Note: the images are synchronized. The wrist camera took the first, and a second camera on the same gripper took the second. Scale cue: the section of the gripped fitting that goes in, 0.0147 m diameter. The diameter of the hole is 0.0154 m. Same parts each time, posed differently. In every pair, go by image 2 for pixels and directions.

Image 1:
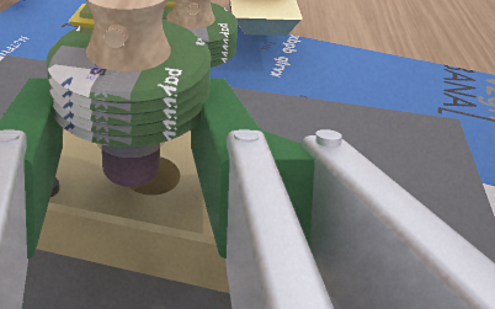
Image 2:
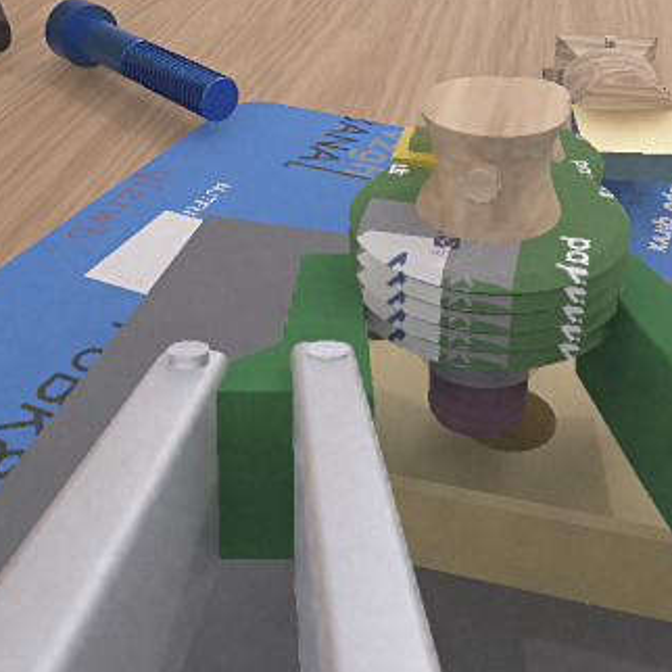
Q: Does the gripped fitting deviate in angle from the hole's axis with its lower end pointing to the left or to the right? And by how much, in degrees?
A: 1 degree right

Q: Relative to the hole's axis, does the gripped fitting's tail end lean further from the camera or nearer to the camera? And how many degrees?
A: 0 degrees
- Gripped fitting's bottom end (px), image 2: (476, 406)
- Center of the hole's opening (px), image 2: (506, 416)
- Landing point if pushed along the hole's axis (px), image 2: (474, 429)

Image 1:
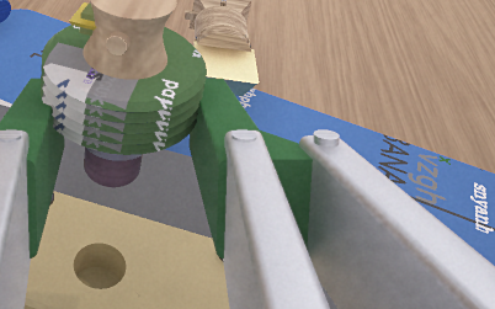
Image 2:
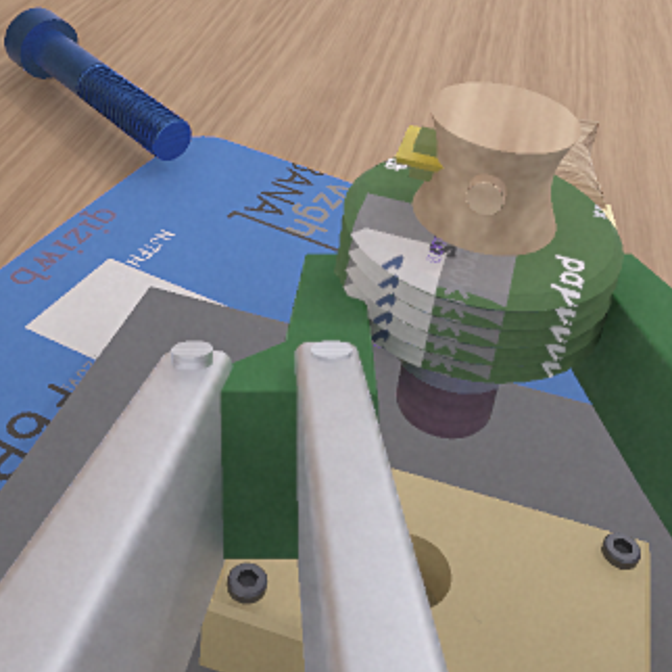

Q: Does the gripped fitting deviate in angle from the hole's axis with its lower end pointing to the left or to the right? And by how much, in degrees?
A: 0 degrees

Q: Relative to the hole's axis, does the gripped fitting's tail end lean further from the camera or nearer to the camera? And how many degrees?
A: 1 degree further
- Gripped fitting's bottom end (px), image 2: (442, 404)
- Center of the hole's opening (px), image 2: (407, 570)
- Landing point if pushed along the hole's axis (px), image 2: (407, 570)

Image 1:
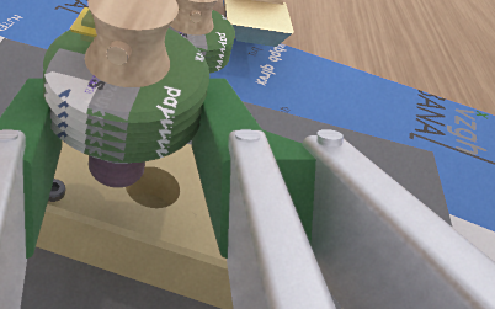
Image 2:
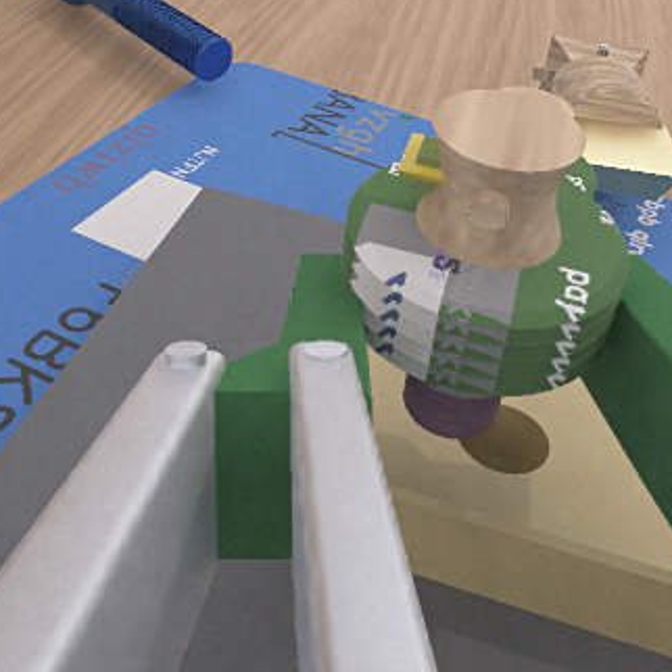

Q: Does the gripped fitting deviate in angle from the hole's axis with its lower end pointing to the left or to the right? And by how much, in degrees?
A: 1 degree right

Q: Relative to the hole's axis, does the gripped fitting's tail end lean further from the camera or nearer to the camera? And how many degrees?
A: 3 degrees nearer
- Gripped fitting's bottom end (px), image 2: (449, 403)
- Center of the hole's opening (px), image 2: (502, 437)
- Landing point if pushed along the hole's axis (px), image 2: (437, 453)
